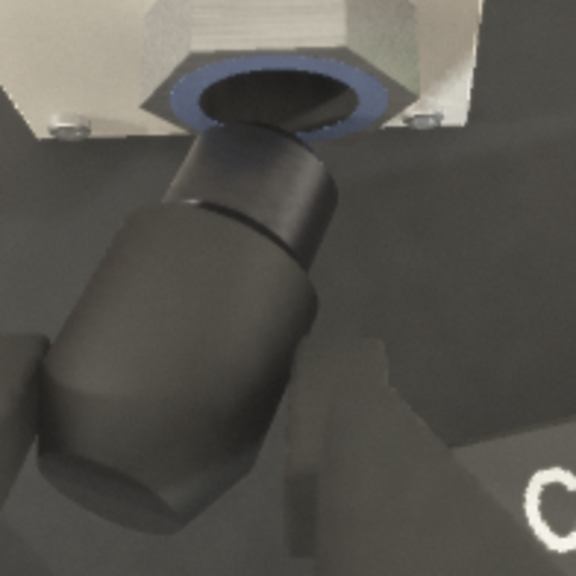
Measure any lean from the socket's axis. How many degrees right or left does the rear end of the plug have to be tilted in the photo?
22° right.
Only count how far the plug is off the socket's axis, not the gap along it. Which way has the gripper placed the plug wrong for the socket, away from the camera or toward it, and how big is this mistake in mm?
Away from the camera, 6 mm.
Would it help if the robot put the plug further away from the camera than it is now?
No
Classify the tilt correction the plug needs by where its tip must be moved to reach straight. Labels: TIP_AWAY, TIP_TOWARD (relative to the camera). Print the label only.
TIP_TOWARD
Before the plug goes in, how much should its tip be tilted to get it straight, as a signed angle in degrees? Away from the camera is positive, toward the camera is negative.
-15°
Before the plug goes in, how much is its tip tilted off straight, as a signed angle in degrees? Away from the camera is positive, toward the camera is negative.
+15°
